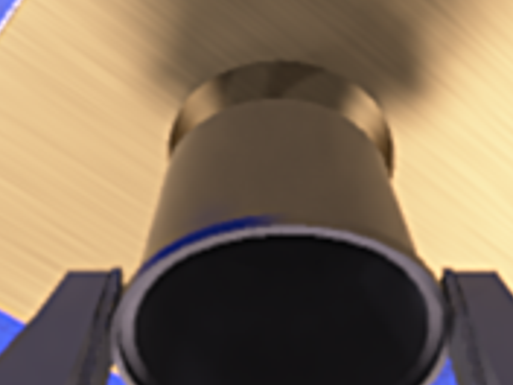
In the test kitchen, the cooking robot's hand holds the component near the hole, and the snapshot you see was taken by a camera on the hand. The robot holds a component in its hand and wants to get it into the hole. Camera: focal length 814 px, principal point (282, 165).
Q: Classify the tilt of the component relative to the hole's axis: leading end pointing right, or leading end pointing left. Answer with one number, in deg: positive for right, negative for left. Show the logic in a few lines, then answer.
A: Leading end at (275, 190)
30 mm back along its center line: (282, 348)
If it were straight, that would be at (266, 331)
The difference has a component of 17.5 px right
At about 8.07 px/mm, that's 17.5 / 8.07 = 2.2 mm
Its tail end leans asin(2.2 / 30) = 4° that way, so its leading end points left
Final answer: -4

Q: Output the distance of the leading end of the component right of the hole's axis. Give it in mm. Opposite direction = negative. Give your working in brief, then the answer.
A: Leading end at (275, 190), hole at (280, 163)
Gap along the axis ≈ 7.0 mm
Pushed straight in, it lands at (277, 164)
Its miss has a component of 3.0 px left
Scale that way ≈ 6.23 px/mm
Offset = 3.0 / 6.23 = 0.5 mm
Final answer: -0.5

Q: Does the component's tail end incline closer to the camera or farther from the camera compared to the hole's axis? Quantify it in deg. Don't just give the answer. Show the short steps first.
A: If it were straight, the component would be seen about 35° from end-on
It's seen about 41° from end-on
Its tail end leans 41 - 35 = 6° farther from the camera, so its leading end points closer to the camera
Final answer: farther, 6°

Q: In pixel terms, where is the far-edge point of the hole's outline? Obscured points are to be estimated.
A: (274, 251)

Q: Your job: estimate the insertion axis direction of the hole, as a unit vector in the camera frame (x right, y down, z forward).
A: [0.03, -0.55, 0.83]

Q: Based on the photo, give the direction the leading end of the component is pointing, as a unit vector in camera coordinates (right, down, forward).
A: [-0.03, -0.63, 0.77]

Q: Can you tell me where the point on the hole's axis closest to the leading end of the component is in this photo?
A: (279, 188)

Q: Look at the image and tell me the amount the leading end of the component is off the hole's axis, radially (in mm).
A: 0.6 mm
